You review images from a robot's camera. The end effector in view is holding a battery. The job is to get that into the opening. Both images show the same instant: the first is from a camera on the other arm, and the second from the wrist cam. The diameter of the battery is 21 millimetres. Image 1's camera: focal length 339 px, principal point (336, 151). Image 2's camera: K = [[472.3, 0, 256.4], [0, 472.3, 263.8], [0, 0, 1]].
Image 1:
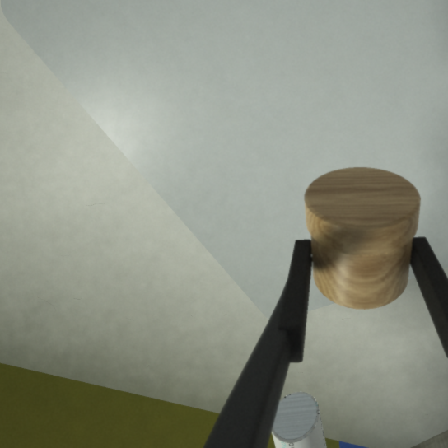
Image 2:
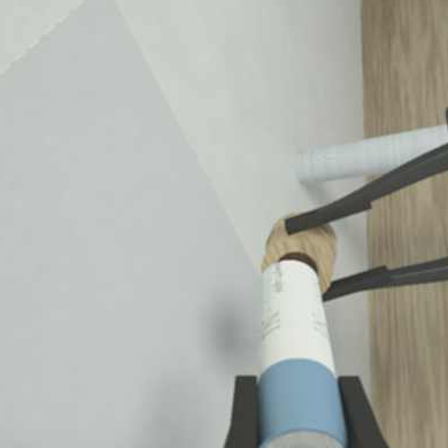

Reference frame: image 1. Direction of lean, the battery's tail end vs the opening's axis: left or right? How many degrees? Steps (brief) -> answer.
Tip at (294, 414)
10 mm back along its center line: (298, 431)
If it were straight, that would be at (296, 428)
The difference has a component of 2.4 px right
At about 2.32 px/mm, that's 2.4 / 2.32 = 1.0 mm
Its tail end leans asin(1.0 / 10) = 6° that way, so its tip points left
Answer: 6° right

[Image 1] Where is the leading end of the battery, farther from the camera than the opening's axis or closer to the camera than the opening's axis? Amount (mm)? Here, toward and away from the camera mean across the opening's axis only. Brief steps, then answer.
Image 1: tip at (294, 414), opening at (360, 270)
Image 2: tip at (288, 285), opening at (296, 271)
Let g be the gap along the axis, d the offset away from image 1's camera, and s the offset to the right in image 1
s ≈ -28.5 mm
In image 1 it looks 59.3 mm out along the axis: 0.73 g - 0.68 d - 0.1 s = 59.3
In image 2 it looks -1.7 mm across the axis (right is positive): -0.9 d + 0.43 s = -1.7
Solving: g = 66.4 mm, d = -11.7 mm
Answer: 11.7 mm closer

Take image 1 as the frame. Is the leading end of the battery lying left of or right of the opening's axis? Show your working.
Tip at (294, 414), opening at (360, 270)
Gap along the axis ≈ 66.5 mm
Pushed straight in, it lands at (282, 299)
Its miss has a component of 78.6 px left
Scale that way ≈ 2.76 px/mm
Offset = 78.6 / 2.76 = 28.5 mm
Answer: Left

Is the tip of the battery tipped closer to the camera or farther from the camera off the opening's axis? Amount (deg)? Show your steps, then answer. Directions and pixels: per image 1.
Tip at (294, 414)
10 mm back along its center line: (298, 431)
If it were straight, that would be at (296, 428)
The difference has a component of 3.6 px closer to the camera
At about 2.66 px/mm, that's 3.6 / 2.66 = 1.4 mm
Its tail end leans asin(1.4 / 10) = 8° that way, so its tip points farther from the camera
Answer: 8° farther
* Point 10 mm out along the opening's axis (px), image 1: (359, 289)
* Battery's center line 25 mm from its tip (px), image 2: (292, 331)
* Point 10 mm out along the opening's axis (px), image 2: (294, 281)
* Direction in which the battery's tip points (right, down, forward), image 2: [0.01, -0.52, 0.85]
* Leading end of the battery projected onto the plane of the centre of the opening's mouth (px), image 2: (304, 215)

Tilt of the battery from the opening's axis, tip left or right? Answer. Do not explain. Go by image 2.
Left

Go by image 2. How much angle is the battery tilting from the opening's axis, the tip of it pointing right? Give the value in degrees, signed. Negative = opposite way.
-10
